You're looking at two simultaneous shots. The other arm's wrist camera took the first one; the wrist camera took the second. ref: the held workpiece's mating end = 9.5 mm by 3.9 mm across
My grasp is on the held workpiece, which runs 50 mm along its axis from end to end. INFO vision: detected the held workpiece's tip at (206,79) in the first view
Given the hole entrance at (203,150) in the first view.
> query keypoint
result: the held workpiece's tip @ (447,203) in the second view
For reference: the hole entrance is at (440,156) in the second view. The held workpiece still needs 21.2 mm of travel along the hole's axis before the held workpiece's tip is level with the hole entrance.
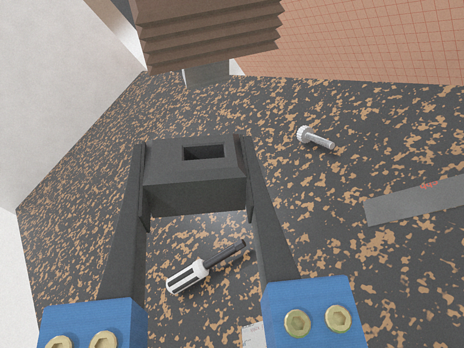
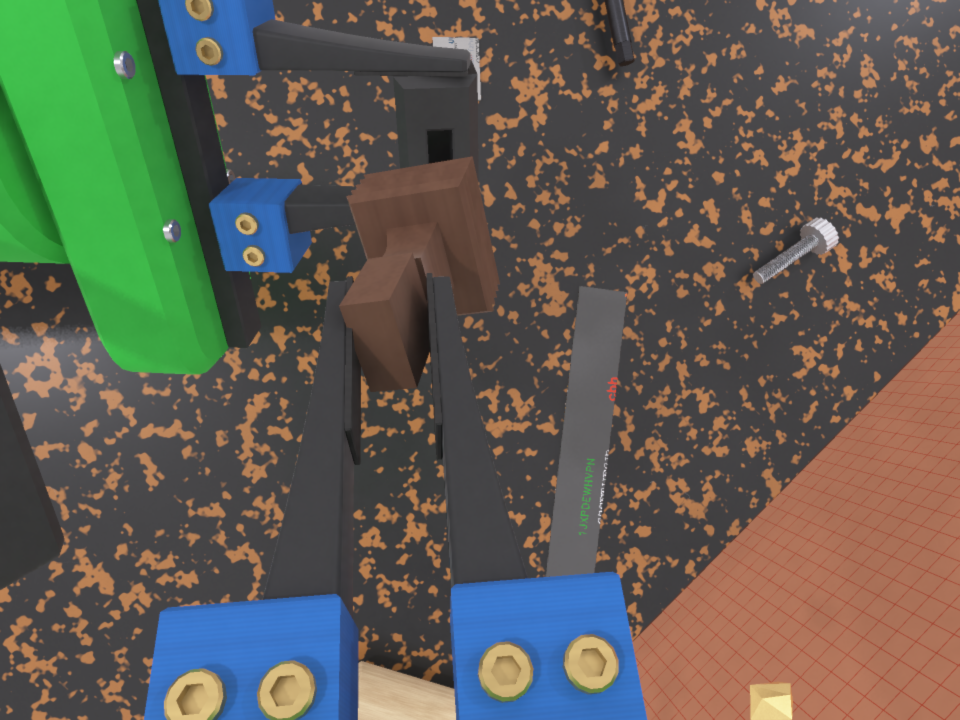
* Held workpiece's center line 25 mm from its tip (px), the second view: (419,262)
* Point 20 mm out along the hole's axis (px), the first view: (197,85)
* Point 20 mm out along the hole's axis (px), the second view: (446,191)
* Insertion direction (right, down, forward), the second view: [-0.10, -0.57, 0.82]
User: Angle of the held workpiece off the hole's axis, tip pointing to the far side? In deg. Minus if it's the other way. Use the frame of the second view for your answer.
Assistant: 2.0
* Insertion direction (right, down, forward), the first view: [0.01, 0.68, 0.73]
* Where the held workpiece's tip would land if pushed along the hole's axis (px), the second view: (441,165)
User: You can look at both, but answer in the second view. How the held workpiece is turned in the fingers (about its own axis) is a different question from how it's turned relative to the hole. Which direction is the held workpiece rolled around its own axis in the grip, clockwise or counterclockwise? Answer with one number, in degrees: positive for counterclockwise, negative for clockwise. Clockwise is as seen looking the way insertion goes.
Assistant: 12.2
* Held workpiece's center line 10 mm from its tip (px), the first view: (203,41)
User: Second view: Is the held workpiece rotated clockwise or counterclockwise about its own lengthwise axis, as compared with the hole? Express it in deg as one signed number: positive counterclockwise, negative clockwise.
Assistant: 11.5
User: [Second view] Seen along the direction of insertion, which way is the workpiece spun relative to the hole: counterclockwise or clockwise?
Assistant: It's spun counterclockwise.
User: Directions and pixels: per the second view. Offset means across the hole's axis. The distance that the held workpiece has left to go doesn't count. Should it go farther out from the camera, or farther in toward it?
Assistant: Farther in toward the camera, 1.9 mm.
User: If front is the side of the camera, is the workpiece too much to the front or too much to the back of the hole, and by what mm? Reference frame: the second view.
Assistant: Too much to the back, 1.9 mm.
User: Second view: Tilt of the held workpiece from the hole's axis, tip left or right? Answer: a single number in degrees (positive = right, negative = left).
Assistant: 13.3
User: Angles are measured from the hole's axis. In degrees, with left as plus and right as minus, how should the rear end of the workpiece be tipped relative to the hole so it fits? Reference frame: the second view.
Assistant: -13.3°
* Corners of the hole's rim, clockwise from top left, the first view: (183,145), (223,142), (224,156), (183,159)
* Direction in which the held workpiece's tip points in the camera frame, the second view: [0.14, -0.56, 0.82]
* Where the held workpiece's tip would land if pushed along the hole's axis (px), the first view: (211,150)
